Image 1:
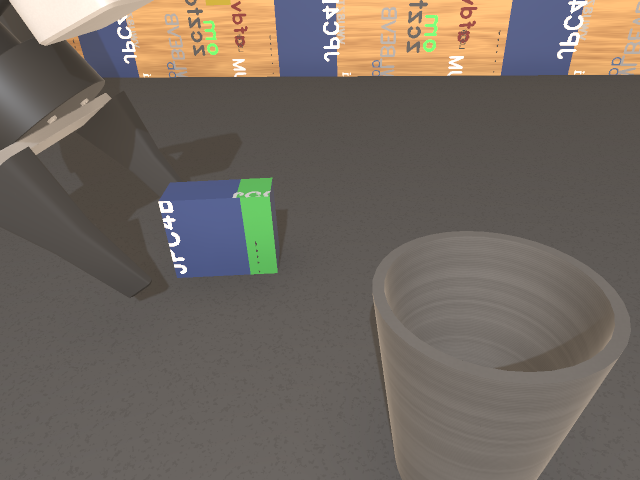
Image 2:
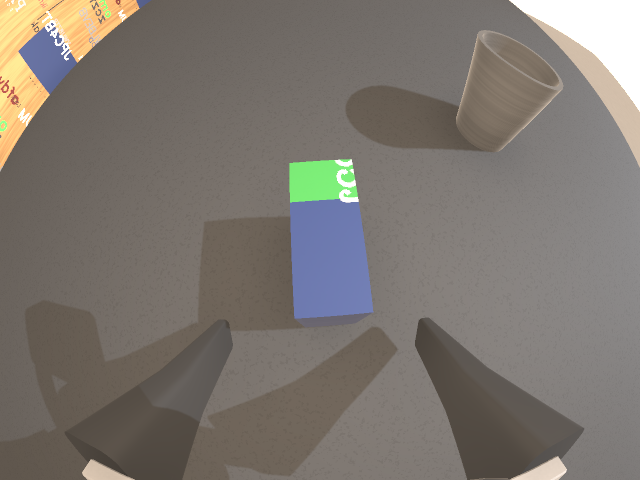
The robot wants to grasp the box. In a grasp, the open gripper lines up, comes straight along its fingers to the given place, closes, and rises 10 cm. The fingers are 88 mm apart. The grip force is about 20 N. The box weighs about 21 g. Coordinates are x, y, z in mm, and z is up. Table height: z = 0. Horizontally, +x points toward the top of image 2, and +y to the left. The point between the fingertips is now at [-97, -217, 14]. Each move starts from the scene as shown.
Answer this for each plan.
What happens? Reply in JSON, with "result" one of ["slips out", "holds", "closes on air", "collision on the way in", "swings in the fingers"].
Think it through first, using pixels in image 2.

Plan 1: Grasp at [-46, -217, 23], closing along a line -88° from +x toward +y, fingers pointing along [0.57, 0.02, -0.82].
Open fingertips: [233, 230] and [410, 223]
Their height above the table: 23 mm
Way in: clear.
The fingers overlap it by 42 mm from their tips.
Width at the pads: 25 mm
Once gripped, the pads press on it head-on.
Weight: about 21 g
Center of mass: [326, 252]
The pads can hold that.
Answer: {"result": "holds"}

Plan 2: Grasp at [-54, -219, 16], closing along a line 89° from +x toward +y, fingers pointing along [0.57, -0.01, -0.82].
Open fingertips: [239, 245] and [413, 246]
Their height above the table: 16 mm
Way in: clear.
The fingers overlap it by 49 mm from their tips.
Width at the pads: 27 mm
Once gripped, the pads press on it head-on.
Weight: about 21 g
Center of mass: [326, 252]
The pads can hold that.
Answer: {"result": "holds"}

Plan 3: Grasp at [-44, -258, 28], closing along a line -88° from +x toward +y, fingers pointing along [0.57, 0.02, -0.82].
Open fingertips: [317, 219] and [483, 215]
Their height above the table: 28 mm
Way in: a finger hits the box at [309, 254].
Answer: {"result": "collision on the way in"}
